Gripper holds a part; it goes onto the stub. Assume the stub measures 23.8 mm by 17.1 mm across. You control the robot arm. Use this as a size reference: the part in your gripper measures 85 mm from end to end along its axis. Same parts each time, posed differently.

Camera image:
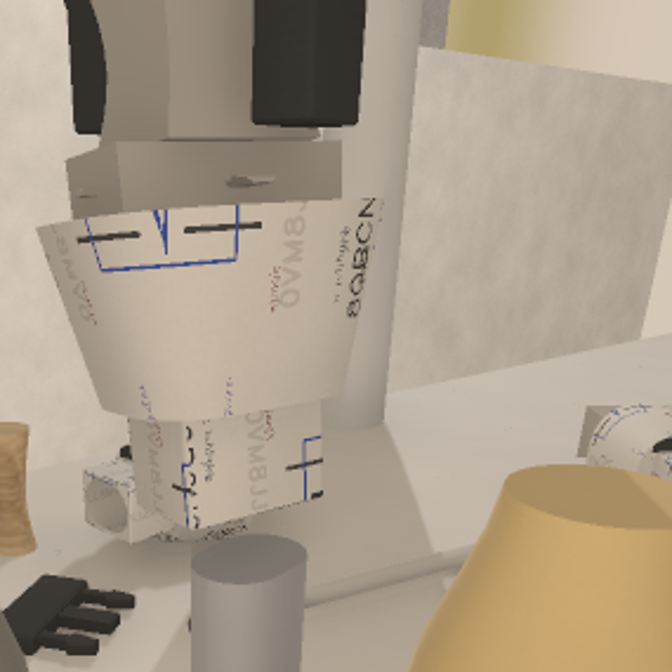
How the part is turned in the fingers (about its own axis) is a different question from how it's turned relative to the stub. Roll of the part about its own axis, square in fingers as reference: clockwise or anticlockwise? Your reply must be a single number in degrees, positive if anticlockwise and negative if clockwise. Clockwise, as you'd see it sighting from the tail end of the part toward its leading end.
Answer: -18

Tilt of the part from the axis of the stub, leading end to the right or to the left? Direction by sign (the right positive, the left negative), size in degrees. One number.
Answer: 5

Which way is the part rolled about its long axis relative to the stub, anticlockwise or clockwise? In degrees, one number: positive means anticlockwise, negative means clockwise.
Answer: -18
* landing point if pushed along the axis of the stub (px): x=228, y=547

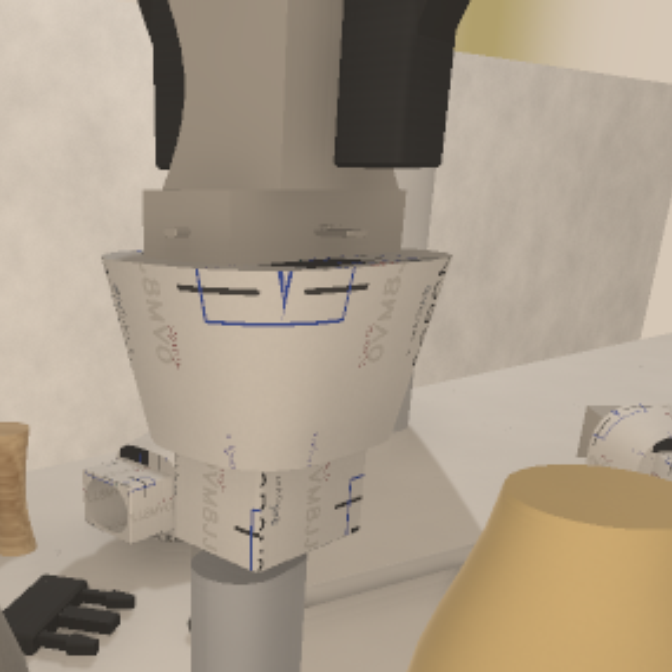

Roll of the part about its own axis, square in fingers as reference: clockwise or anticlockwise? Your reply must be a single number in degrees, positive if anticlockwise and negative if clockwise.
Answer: -6

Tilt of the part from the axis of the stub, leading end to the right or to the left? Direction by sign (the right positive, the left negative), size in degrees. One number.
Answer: 0

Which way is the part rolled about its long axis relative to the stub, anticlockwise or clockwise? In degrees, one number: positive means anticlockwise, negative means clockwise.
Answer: -6
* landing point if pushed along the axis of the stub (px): x=267, y=551

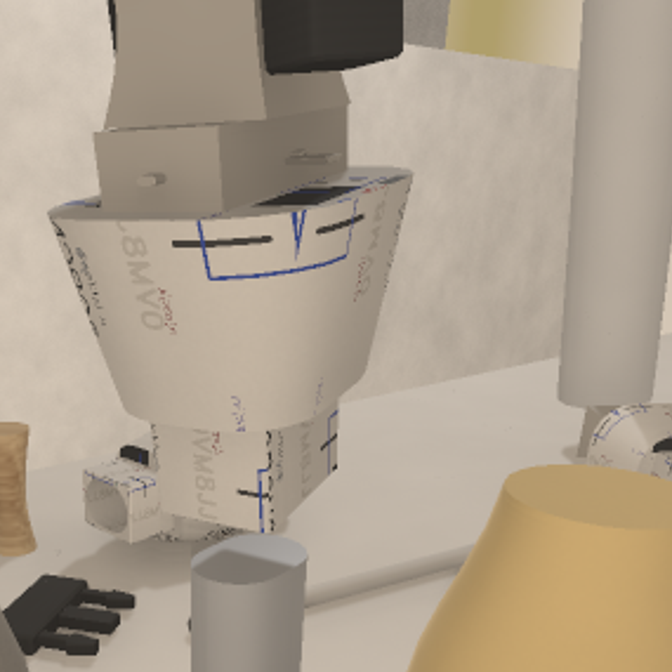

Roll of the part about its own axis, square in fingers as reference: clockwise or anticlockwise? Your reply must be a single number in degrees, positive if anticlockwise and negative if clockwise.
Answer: 29

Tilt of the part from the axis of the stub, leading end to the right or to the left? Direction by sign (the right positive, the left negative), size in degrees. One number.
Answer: 4

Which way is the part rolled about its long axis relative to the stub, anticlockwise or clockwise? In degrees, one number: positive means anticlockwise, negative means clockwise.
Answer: 10
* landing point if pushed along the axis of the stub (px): x=250, y=557

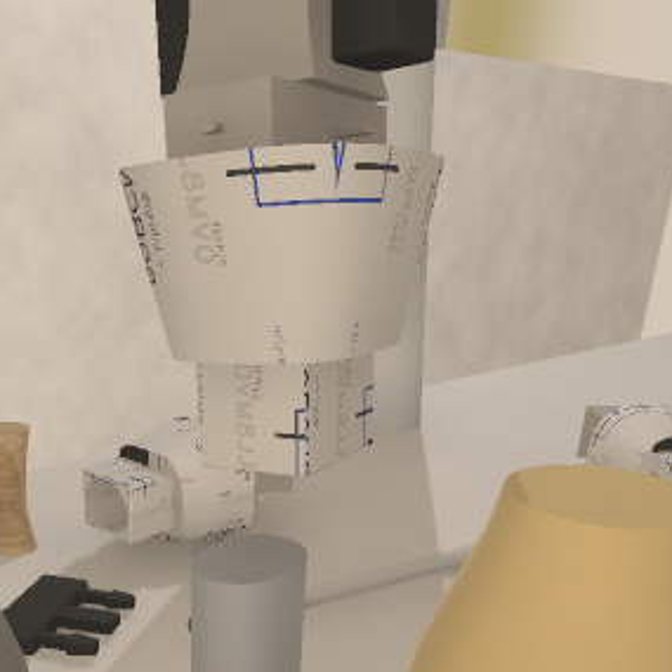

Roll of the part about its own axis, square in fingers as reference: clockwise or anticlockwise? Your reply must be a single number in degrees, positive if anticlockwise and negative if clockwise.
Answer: 7

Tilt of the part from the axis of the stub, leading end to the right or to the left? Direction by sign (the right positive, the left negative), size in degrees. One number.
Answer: 3

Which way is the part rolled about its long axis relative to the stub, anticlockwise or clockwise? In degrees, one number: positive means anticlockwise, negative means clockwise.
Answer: 7
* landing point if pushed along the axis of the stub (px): x=285, y=536

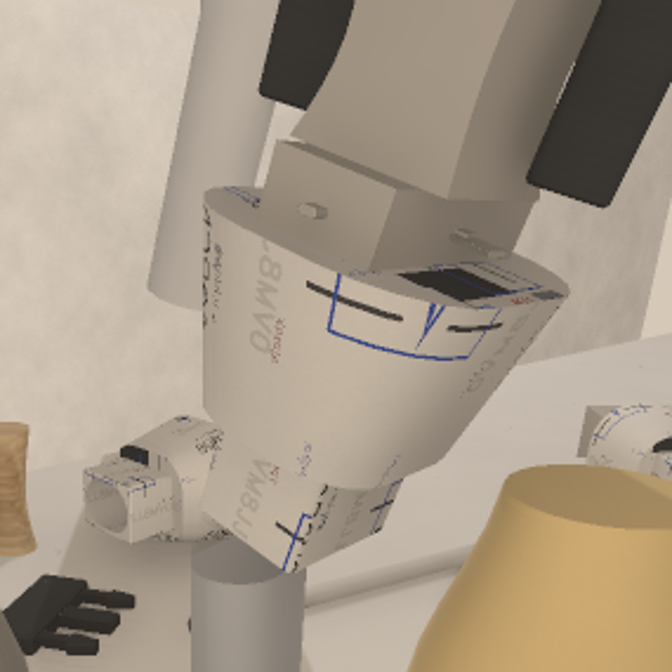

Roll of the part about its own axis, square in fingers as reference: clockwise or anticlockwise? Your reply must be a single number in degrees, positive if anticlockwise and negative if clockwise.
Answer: -19

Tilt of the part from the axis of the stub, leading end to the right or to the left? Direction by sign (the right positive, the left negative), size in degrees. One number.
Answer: -14

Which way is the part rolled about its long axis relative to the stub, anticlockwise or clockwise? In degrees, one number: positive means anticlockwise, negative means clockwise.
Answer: -2
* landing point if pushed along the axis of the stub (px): x=290, y=563

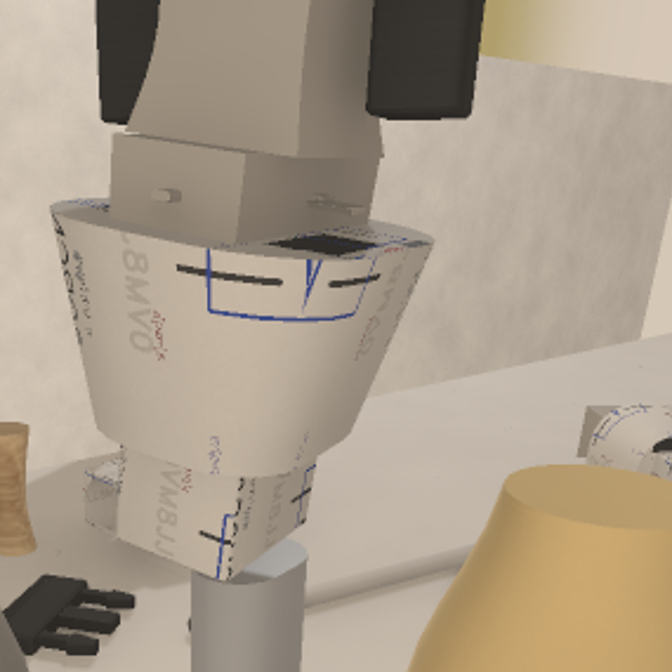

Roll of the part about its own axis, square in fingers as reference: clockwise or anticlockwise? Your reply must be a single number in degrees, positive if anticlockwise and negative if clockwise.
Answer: -7

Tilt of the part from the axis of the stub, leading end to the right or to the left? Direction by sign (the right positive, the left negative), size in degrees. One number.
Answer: -6

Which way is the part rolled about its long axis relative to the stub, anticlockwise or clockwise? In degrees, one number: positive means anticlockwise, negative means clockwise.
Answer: 9
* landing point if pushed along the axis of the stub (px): x=214, y=579

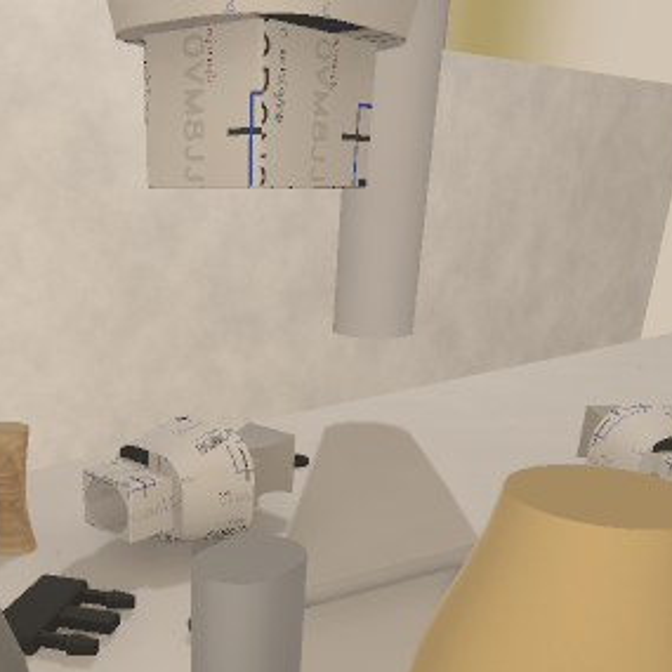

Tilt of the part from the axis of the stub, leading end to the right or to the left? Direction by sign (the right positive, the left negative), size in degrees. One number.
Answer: 0

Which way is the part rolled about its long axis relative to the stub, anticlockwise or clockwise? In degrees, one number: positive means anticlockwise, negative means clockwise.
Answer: 0
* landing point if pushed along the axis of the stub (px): x=249, y=557

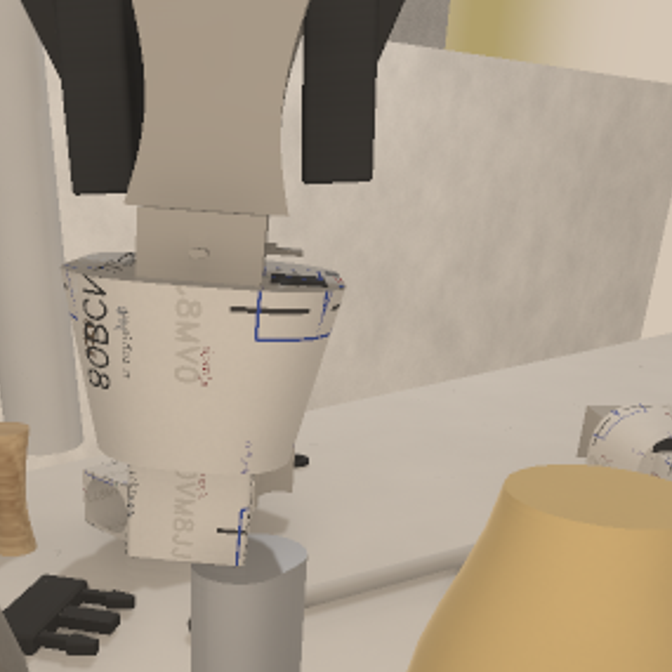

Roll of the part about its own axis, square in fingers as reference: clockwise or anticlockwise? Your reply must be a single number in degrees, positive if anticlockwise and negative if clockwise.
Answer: 4

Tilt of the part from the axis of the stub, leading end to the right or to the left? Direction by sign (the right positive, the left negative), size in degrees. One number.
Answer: -4

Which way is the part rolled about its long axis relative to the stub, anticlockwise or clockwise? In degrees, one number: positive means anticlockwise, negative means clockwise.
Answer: 36
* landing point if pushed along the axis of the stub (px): x=192, y=536
